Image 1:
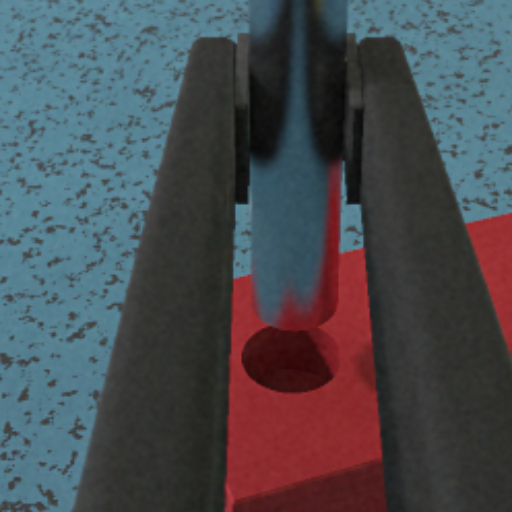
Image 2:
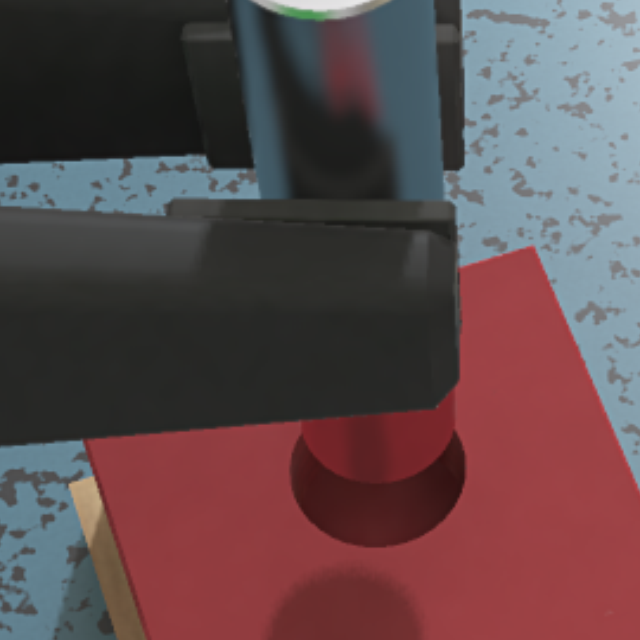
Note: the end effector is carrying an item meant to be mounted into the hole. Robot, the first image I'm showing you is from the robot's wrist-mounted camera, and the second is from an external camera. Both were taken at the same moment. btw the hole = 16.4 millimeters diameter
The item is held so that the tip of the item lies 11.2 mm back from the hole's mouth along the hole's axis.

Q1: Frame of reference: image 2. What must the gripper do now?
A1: It's lined up and straight, so guide it straight in.
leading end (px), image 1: [294, 301]
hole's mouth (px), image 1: [291, 356]
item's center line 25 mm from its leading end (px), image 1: [296, 172]
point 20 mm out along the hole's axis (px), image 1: [292, 260]
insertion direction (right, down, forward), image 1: [0.00, 0.87, 0.49]
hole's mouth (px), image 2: [378, 468]
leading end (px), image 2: [378, 414]
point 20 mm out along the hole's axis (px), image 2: [365, 360]
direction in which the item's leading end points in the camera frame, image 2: [-0.05, 0.46, 0.89]
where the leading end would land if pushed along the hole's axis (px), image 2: [385, 471]
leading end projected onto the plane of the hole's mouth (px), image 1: [293, 353]
